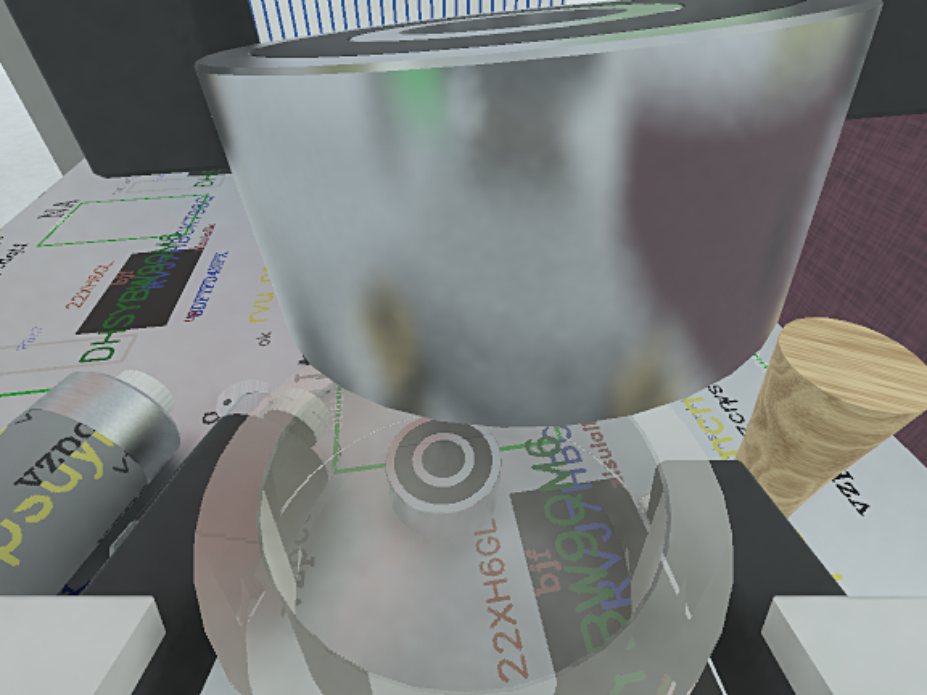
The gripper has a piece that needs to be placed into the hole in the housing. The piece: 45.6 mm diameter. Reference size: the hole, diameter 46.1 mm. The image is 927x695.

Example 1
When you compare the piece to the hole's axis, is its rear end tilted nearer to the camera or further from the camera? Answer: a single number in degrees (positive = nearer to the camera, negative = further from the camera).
1
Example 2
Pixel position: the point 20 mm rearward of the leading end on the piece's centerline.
(509, 25)
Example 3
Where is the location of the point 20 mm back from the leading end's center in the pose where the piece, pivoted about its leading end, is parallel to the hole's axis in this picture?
(532, 23)
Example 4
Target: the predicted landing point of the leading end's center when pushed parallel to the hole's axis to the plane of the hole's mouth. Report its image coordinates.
(505, 428)
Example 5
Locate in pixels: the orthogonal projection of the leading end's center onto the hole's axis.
(463, 277)
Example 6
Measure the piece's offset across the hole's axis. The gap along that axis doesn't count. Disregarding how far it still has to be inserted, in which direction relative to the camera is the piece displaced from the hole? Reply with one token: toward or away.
away
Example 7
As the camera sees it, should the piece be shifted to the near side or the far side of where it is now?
the near side
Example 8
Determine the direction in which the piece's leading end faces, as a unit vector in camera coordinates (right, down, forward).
[0.09, 0.83, 0.55]
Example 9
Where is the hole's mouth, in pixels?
(463, 457)
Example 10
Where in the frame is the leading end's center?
(517, 255)
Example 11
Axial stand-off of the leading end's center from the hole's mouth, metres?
0.0246 m
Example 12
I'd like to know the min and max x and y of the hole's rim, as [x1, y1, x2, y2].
[260, 344, 666, 686]
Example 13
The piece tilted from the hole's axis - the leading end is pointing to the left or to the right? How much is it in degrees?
right, 5 degrees
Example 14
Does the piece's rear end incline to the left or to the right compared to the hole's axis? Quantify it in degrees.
left, 5 degrees
